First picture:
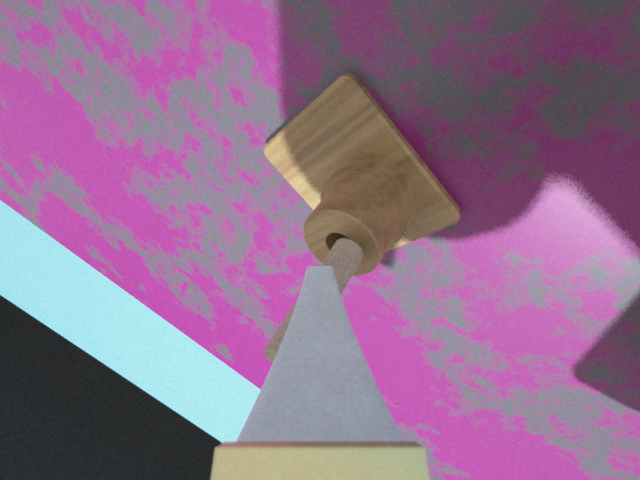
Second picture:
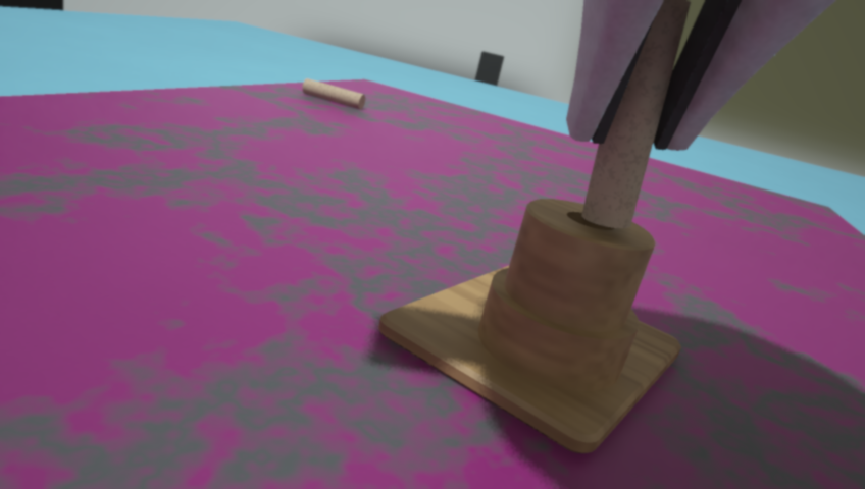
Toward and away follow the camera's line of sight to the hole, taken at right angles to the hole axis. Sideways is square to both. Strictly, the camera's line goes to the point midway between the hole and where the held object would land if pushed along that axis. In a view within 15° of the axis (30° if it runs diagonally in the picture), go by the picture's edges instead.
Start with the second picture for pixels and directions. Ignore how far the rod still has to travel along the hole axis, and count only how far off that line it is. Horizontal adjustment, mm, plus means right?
-2.1 mm
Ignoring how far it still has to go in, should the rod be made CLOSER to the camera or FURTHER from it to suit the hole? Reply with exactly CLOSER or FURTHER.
FURTHER
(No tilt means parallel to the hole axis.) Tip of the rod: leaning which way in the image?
Right
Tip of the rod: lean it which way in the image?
Left
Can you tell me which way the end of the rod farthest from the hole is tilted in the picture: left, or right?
Left
